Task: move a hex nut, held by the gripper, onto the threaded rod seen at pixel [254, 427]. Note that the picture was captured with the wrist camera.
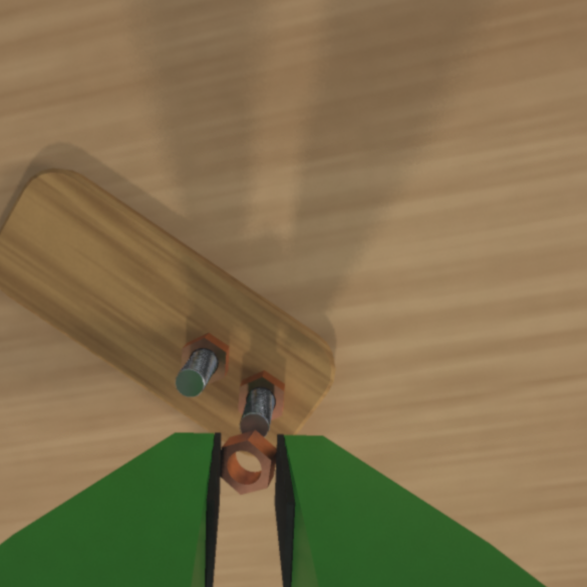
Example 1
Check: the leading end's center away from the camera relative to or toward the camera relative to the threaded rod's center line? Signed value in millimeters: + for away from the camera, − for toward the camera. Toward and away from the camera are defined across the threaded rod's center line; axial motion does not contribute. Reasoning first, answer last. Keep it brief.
Leading end at [252, 455], threaded rod at [254, 427]
Gap along the axis ≈ 1.0 mm
Pushed straight on, it lands at [252, 453]
Its miss has a component of 25.8 px away from the camera
Scale that way ≈ 4.85 px/mm
Offset = 25.8 / 4.85 = 5.3 mm
Answer: 5.3
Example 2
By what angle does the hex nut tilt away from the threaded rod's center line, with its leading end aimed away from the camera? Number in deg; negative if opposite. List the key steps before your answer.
Leading end at [252, 455]
10 mm back along its center line: [235, 480]
If it were straight, that would be at [246, 481]
The difference has a component of 2.5 px away from the camera
At about 5.27 px/mm, that's 2.5 / 5.27 = 0.5 mm
Its rear end leans asin(0.5 / 10) = 3° that way, so its leading end points toward the camera
Answer: -3
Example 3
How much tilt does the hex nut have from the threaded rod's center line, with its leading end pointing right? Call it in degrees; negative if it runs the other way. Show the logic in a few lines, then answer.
Leading end at [252, 455]
10 mm back along its center line: [235, 480]
If it were straight, that would be at [246, 481]
The difference has a component of 10.2 px left
At about 5.74 px/mm, that's 10.2 / 5.74 = 1.8 mm
Its rear end leans asin(1.8 / 10) = 10° that way, so its leading end points right
Answer: 10
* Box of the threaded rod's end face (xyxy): [239, 412, 269, 441]
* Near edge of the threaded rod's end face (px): [257, 413]
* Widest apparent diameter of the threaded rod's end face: 30 px
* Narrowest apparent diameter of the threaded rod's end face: 28 px
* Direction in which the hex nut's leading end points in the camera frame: [0.29, -0.17, 0.94]
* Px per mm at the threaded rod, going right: 5.2
